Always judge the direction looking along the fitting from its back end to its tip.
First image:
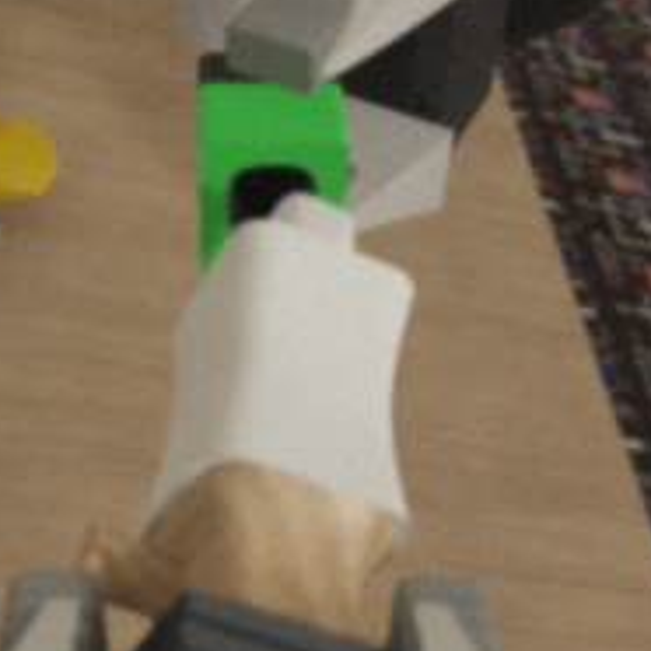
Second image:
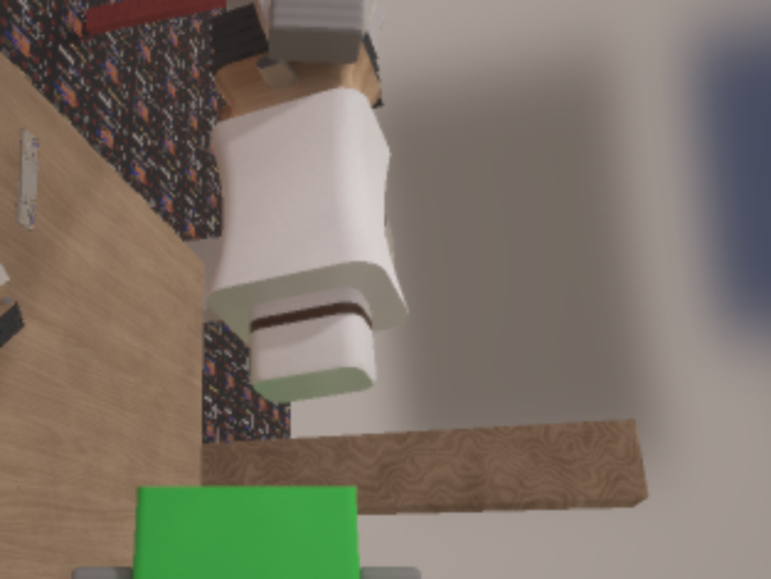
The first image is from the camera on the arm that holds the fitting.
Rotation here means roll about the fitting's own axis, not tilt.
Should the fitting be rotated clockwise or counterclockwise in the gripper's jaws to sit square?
counterclockwise
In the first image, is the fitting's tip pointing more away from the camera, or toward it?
away
